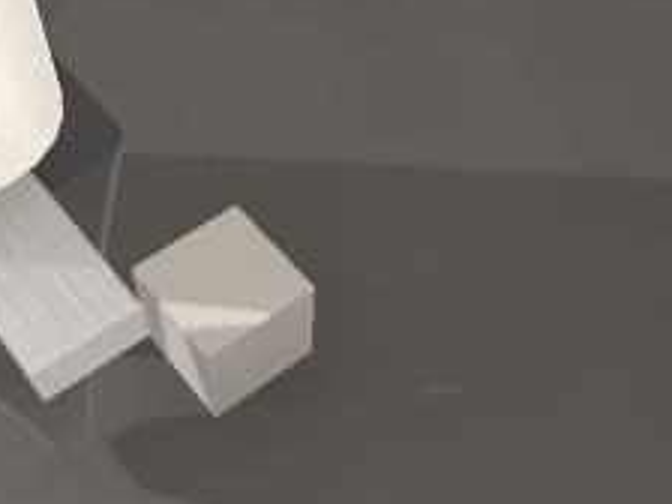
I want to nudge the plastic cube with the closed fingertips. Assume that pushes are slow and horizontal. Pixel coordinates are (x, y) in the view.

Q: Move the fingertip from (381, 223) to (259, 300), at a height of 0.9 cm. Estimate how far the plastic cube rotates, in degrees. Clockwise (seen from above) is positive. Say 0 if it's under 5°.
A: 0

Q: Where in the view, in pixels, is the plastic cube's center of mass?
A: (225, 312)

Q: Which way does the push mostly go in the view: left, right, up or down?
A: left
